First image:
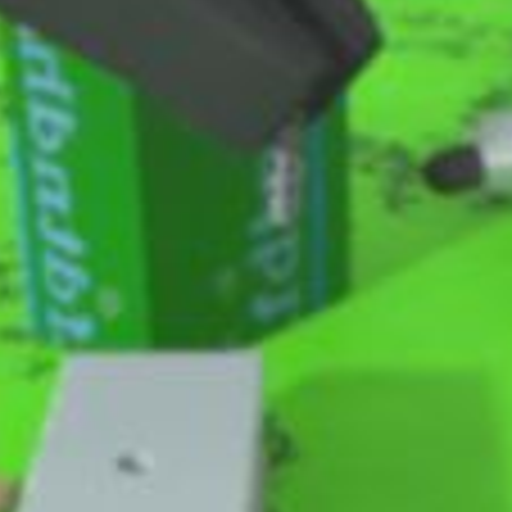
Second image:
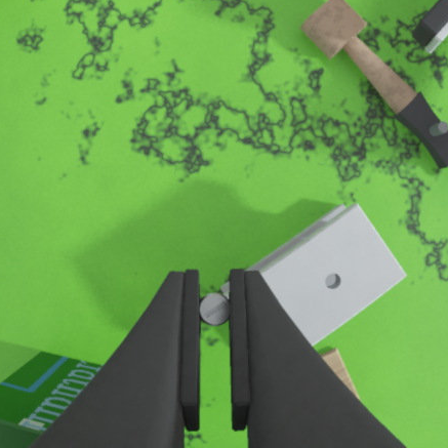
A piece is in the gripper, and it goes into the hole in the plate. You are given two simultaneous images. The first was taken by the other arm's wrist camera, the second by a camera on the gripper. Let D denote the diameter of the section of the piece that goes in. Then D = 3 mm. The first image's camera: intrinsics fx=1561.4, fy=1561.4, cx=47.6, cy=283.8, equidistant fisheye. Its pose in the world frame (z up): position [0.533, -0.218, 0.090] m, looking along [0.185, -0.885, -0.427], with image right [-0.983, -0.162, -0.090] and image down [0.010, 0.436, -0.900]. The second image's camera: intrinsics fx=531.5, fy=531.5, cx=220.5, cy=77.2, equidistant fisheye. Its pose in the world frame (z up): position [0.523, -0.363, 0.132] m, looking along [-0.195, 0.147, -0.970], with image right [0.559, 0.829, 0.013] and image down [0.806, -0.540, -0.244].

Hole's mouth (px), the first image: x=135, y=462
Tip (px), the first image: x=284, y=216
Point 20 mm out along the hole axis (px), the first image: x=122, y=283
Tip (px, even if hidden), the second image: x=199, y=310
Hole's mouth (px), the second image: x=333, y=281
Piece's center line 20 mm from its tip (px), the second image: x=212, y=309
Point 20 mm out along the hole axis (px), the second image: x=354, y=293
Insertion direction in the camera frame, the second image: [-0.01, 0.24, 0.97]
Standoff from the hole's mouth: 14.6 mm
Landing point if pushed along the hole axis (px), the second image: x=200, y=299
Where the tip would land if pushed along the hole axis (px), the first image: x=287, y=333
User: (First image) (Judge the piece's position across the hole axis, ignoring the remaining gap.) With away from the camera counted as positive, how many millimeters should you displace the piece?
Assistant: -26.4 mm
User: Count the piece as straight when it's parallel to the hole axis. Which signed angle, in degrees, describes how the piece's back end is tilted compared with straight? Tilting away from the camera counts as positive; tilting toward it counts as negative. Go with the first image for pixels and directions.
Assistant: -14°
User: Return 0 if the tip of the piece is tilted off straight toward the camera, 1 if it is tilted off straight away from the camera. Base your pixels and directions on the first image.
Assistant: 1
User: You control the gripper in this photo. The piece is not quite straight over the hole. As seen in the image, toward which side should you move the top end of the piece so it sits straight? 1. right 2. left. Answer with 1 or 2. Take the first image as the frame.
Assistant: 2
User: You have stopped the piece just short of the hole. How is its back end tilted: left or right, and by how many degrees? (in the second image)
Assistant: Right, 8°
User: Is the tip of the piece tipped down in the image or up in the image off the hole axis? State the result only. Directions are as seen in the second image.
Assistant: Down
